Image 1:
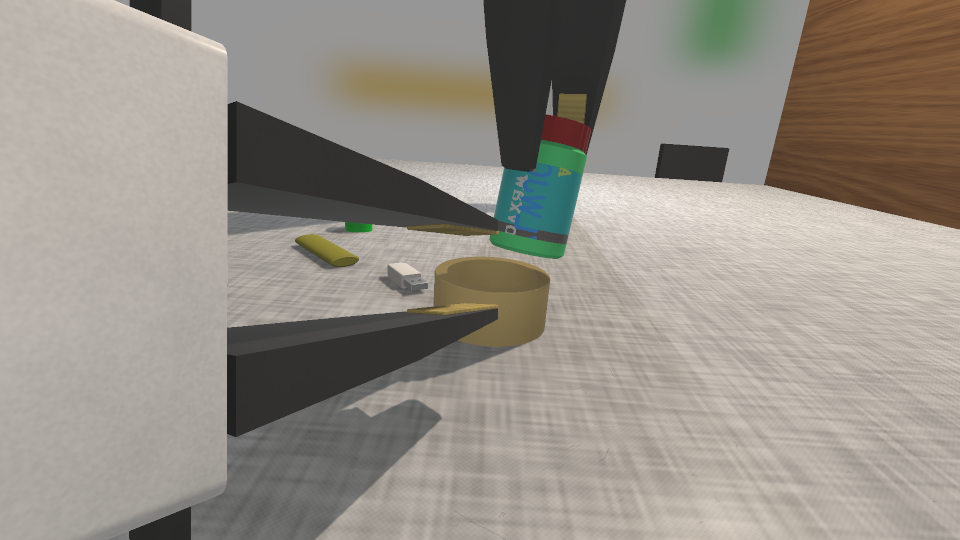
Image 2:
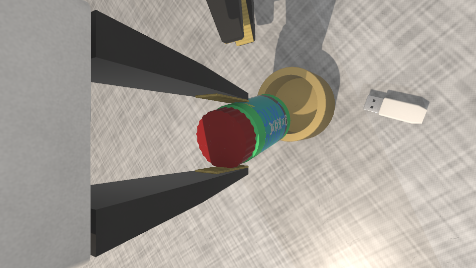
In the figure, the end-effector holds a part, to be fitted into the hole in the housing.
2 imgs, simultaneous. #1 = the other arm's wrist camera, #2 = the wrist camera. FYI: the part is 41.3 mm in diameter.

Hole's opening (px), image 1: (492, 272)
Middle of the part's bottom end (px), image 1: (525, 250)
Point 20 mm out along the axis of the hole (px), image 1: (495, 237)
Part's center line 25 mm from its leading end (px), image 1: (535, 205)
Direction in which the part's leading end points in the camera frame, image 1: [-0.20, 0.97, 0.15]
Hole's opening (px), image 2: (288, 104)
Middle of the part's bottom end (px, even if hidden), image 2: (268, 118)
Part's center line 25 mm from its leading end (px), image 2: (253, 125)
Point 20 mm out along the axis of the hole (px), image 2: (278, 103)
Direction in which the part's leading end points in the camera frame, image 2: [0.54, -0.25, 0.81]
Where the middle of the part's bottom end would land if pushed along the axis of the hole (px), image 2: (274, 118)
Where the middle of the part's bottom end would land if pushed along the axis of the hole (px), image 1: (523, 274)

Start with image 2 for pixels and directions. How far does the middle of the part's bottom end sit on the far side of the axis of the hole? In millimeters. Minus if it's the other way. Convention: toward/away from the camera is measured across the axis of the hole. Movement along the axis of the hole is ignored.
+12

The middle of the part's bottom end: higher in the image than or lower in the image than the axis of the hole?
Lower

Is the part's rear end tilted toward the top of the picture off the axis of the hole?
No

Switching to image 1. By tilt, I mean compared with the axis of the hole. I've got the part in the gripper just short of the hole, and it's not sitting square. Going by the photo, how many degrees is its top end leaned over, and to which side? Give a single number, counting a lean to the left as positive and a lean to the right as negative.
-7°

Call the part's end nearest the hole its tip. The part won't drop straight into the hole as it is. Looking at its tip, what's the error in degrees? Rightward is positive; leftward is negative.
-7°
